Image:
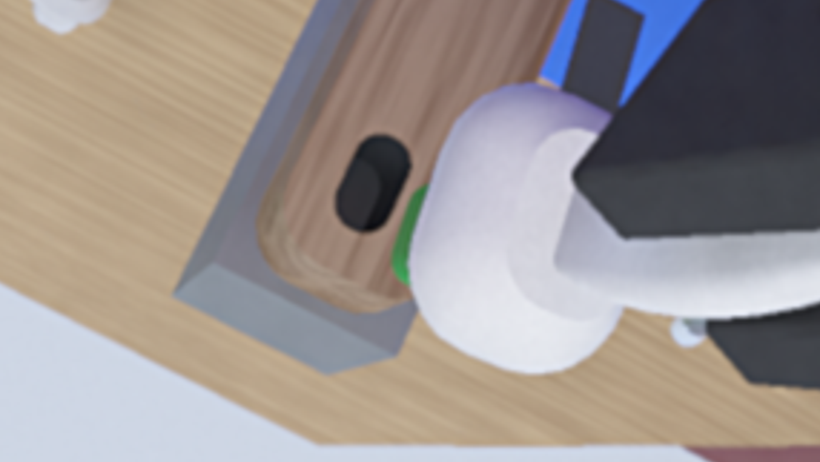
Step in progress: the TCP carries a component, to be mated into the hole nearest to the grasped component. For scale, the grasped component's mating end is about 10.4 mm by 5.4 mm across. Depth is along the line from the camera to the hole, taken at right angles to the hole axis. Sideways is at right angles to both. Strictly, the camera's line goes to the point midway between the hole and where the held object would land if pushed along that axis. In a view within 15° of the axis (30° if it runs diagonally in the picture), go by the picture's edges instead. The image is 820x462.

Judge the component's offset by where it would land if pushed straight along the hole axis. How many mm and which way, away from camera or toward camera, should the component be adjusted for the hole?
4.5 mm away from the camera.
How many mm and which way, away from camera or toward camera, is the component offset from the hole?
4.5 mm toward the camera.
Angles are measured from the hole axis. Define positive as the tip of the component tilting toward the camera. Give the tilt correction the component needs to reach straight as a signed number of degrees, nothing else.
-5
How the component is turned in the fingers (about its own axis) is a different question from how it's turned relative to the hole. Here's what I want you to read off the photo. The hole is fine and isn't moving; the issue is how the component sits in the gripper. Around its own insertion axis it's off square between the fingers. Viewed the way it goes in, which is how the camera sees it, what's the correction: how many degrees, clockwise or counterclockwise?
22 degrees clockwise
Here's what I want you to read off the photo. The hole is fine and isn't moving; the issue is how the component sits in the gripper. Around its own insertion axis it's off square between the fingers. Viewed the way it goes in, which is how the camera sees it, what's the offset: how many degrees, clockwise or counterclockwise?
22 degrees counterclockwise
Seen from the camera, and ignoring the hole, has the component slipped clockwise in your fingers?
No
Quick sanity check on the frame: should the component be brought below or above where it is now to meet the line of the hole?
Above
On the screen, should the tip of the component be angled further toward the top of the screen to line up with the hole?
No
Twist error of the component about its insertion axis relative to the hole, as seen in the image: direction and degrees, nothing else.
counterclockwise 7°
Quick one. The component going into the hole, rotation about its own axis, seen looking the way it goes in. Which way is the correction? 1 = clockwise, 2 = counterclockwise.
1
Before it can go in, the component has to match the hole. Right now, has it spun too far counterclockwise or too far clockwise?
counterclockwise
